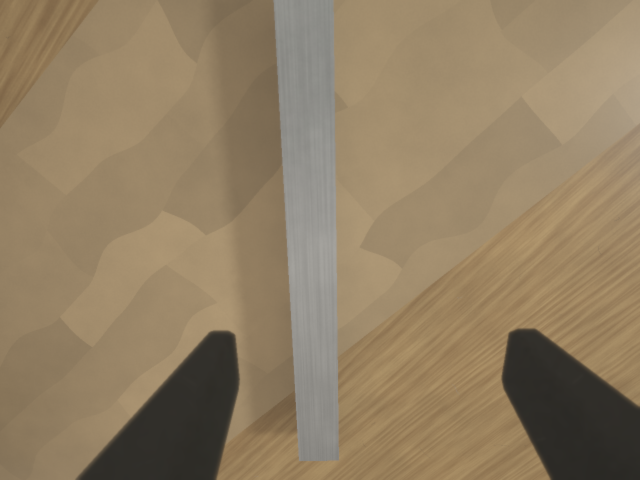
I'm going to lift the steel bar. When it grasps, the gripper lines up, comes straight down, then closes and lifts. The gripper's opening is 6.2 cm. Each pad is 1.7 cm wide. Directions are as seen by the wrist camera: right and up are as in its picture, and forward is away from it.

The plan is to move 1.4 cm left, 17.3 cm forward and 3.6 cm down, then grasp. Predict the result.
It swings in the fingers, since they grip too far from its center of mass.

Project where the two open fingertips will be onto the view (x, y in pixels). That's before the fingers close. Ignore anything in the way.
(265, 342) and (366, 342)

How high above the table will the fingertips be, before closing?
1.5 cm

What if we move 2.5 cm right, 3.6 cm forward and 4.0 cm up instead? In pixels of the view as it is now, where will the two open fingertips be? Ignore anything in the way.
(338, 200) and (537, 198)

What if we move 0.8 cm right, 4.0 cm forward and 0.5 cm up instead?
(286, 309) and (480, 308)

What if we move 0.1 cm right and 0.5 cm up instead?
(243, 335) and (509, 333)

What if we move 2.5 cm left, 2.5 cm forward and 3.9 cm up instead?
(165, 201) and (380, 199)

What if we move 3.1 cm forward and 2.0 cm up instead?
(256, 265) and (462, 263)

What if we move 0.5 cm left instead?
(215, 358) and (482, 356)
